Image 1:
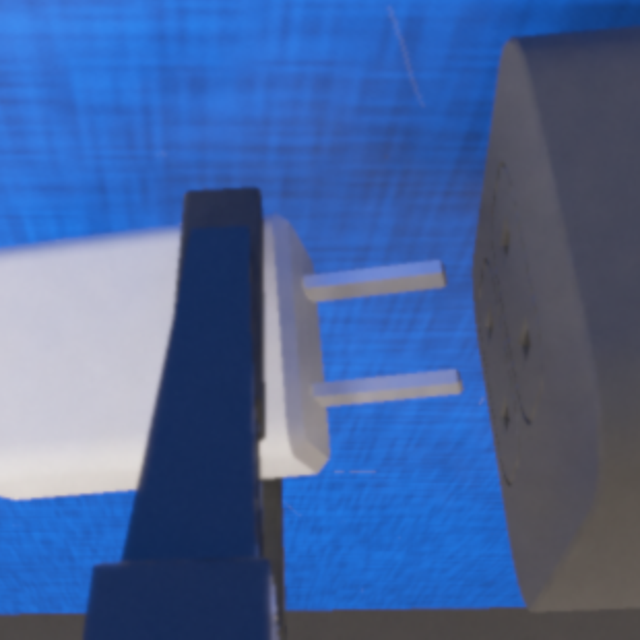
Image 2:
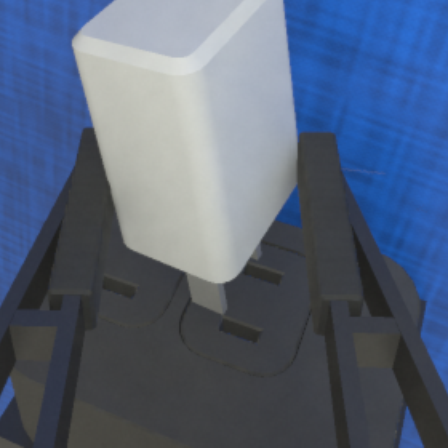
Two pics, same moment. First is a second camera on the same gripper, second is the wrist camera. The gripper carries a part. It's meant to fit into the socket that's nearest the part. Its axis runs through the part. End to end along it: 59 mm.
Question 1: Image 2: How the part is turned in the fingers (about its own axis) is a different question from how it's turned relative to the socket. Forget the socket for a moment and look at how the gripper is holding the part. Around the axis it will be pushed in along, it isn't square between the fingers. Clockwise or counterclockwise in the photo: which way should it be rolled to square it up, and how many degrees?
counterclockwise, 30 degrees
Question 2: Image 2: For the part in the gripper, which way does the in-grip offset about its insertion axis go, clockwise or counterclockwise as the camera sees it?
clockwise
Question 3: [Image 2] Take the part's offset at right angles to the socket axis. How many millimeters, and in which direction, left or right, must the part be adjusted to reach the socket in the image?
4.3 mm, right
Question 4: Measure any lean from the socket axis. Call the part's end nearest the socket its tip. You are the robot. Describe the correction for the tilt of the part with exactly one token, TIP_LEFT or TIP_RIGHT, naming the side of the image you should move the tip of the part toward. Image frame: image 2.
TIP_LEFT
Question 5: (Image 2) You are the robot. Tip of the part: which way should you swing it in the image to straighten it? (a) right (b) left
b
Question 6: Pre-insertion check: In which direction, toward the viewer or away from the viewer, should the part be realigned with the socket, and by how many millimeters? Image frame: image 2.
Away from the viewer, 0.7 mm
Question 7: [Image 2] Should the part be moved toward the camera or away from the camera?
away from the camera
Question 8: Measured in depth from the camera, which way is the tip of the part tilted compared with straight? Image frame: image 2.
Toward the camera
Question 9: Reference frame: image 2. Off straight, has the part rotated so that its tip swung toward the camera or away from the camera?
Toward the camera
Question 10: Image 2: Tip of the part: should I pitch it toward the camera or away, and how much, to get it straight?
Away, 3°
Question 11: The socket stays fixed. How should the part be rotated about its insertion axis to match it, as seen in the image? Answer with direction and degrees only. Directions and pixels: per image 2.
counterclockwise 8 degrees
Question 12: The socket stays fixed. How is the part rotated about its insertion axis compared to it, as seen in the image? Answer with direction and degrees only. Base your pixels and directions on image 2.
clockwise 8 degrees
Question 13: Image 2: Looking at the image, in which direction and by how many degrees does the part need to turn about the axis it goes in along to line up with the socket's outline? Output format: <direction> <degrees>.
counterclockwise 8
